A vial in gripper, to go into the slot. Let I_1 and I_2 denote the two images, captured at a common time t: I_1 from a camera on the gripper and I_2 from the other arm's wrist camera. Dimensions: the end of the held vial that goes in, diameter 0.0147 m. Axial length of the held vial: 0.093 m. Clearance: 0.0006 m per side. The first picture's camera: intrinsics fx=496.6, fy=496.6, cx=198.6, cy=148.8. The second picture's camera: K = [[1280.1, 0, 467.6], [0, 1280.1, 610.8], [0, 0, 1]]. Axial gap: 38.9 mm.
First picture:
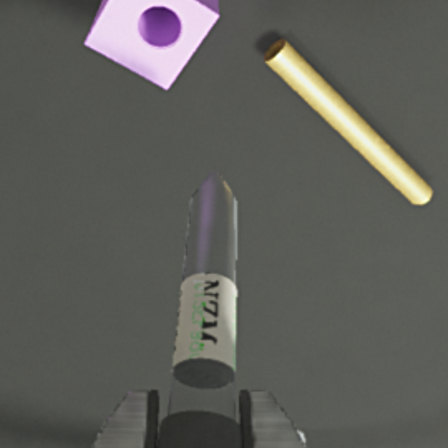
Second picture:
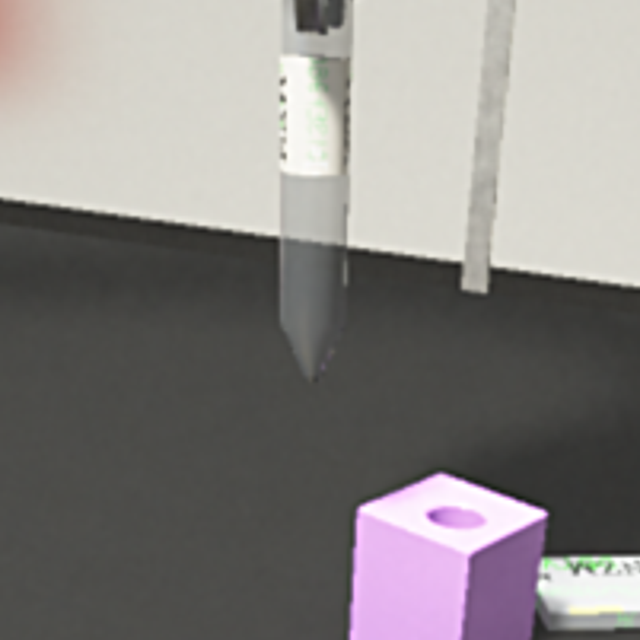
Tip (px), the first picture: (214, 175)
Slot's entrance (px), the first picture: (159, 27)
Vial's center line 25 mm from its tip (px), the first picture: (211, 230)
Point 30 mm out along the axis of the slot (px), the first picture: (153, 67)
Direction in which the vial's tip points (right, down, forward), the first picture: [0.06, -0.63, 0.77]
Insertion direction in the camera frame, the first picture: [0.00, -0.61, 0.80]
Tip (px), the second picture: (312, 379)
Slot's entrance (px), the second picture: (456, 515)
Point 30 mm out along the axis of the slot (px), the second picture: (467, 405)
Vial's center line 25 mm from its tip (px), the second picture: (313, 269)
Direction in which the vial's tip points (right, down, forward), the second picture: [-0.06, 0.91, 0.41]
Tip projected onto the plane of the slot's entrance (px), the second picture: (306, 531)
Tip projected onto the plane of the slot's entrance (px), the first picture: (212, 112)
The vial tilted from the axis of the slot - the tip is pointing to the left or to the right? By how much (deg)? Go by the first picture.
3.4° right
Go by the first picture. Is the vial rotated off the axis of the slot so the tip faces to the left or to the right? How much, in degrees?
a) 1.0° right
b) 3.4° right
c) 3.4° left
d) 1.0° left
b
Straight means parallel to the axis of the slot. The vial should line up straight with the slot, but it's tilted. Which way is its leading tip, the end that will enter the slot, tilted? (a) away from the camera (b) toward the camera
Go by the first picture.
b
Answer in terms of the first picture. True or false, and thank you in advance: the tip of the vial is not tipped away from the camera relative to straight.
True
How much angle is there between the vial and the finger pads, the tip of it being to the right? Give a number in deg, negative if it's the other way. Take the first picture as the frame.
3.5
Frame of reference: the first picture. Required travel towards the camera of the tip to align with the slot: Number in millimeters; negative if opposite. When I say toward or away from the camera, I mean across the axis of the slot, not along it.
34.9
